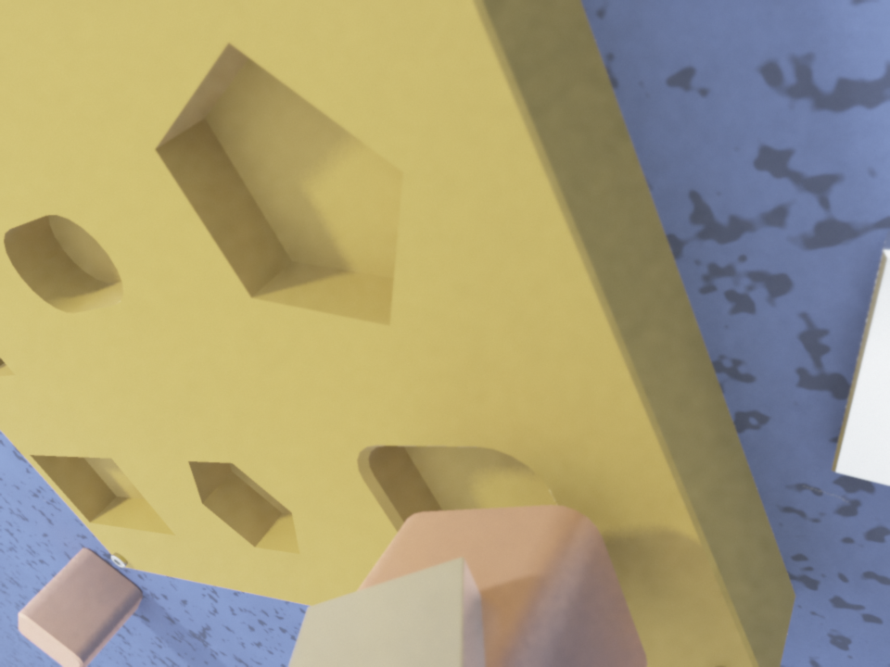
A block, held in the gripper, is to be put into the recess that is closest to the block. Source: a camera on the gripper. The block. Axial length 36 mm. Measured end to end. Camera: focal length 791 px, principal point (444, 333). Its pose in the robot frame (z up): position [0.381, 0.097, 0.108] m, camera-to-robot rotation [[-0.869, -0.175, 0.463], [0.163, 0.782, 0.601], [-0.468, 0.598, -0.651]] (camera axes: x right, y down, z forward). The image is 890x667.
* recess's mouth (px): (474, 530)
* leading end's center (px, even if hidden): (523, 591)
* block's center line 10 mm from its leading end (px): (500, 640)
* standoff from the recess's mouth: 1.15 cm
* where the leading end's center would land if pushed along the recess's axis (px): (551, 535)
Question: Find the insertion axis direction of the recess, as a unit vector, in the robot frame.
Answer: [0.00, 0.00, -1.00]
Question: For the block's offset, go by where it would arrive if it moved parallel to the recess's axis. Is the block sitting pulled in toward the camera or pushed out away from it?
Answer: Pulled in toward the camera, 11.1 mm.
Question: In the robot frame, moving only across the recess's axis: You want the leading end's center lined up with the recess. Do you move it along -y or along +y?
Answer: +y
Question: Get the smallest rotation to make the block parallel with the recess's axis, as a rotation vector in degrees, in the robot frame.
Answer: [-11, 6, 0]
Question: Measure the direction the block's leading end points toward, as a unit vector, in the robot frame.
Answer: [0.10, 0.20, -0.98]
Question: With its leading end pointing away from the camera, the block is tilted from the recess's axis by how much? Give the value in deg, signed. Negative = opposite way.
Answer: 12.7
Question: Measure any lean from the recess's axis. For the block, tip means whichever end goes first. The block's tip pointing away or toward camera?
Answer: away
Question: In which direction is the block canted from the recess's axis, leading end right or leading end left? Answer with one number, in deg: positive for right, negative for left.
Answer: -0.6
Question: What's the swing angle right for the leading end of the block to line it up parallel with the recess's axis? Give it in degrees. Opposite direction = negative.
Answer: 0.6
